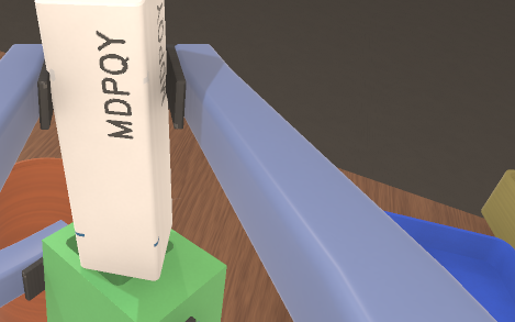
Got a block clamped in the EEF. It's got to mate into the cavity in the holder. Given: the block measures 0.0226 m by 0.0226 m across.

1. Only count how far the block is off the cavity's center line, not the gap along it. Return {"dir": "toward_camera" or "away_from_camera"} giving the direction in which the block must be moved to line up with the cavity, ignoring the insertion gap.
{"dir": "away_from_camera"}
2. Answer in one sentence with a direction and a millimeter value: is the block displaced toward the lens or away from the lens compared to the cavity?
It is displaced 2 mm toward the lens.
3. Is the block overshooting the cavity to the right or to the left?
right
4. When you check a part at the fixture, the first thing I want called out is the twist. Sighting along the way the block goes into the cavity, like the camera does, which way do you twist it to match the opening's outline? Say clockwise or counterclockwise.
clockwise
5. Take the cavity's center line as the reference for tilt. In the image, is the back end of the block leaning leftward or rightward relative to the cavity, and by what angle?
Leftward, 4.7°
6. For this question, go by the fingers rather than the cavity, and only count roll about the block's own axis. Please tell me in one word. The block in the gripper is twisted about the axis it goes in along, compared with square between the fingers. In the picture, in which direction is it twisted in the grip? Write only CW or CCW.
CW
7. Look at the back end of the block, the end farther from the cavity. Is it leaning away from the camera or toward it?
Toward it
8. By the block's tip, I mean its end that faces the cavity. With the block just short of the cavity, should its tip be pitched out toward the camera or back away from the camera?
Out toward the camera
